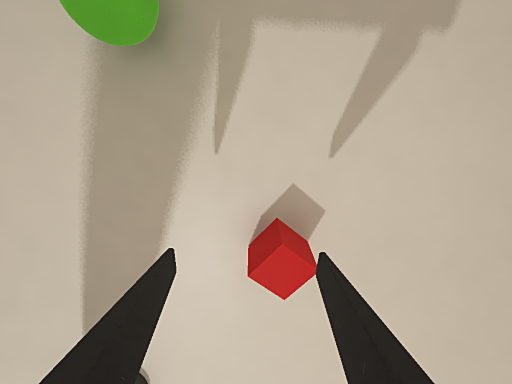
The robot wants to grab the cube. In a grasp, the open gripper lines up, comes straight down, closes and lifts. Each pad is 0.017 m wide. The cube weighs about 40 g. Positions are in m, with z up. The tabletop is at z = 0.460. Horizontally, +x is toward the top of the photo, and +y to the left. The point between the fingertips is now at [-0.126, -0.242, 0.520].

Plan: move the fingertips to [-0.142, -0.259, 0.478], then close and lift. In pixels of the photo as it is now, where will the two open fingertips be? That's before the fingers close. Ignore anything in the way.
[220, 238] and [322, 241]

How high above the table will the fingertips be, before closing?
0.018 m

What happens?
It slips out as the fingers close.

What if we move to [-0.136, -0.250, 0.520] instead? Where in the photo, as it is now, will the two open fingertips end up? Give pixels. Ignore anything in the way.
[192, 273] and [329, 276]

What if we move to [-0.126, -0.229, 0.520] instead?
[150, 260] and [293, 263]
